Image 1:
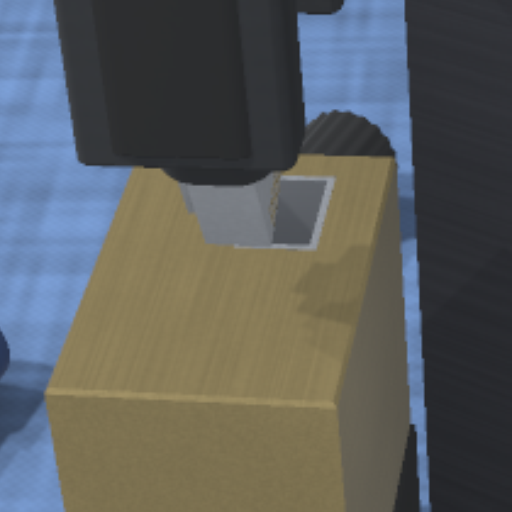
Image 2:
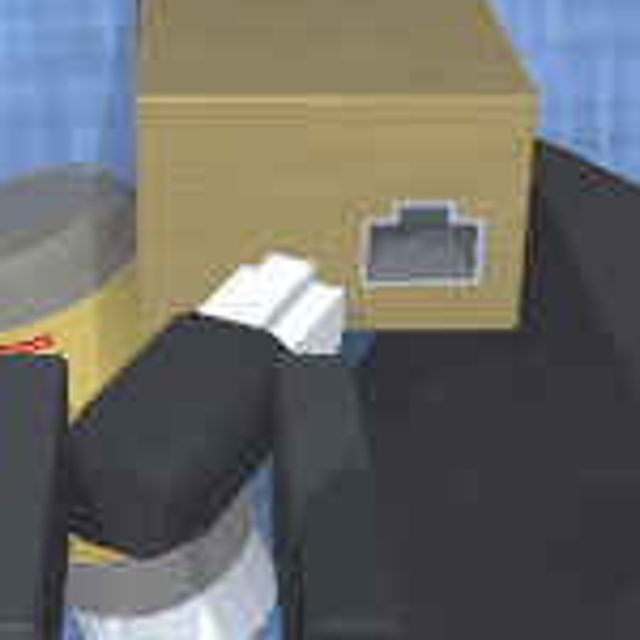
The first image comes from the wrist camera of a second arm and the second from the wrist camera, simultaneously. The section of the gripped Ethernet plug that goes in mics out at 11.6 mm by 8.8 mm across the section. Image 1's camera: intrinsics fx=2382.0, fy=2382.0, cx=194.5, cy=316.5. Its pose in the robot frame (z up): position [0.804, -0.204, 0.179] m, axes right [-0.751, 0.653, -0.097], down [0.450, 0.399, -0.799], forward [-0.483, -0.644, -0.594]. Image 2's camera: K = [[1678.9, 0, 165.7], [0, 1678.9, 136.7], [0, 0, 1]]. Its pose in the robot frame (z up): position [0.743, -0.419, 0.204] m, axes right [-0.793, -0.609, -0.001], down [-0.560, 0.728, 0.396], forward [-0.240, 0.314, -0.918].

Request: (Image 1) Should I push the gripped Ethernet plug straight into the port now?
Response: No. Tilt the gripped Ethernet plug's tail end 5° to the right and 27° further from the camera, pivoting on its tip. Shift the gripped Ethernet plug 0.39 cm to the right and 1.50 cm further from the camera. Then push it straight in.
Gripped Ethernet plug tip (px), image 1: (246, 195)
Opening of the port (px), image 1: (285, 211)
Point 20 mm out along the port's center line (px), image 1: (271, 51)
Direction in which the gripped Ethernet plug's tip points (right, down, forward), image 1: [0.15, 0.43, 0.89]
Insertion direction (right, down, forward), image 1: [0.10, 0.80, 0.59]
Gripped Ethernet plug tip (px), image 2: (293, 303)
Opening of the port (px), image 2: (422, 252)
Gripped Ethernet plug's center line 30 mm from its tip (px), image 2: (162, 450)
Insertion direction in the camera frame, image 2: [0.00, -0.40, 0.92]
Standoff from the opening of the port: 1.26 cm
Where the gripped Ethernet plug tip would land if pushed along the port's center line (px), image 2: (285, 248)
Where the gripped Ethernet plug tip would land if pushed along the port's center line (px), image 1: (256, 296)

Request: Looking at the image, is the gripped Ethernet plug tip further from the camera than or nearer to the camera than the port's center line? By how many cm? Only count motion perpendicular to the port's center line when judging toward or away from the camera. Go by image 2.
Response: Nearer, 0.40 cm
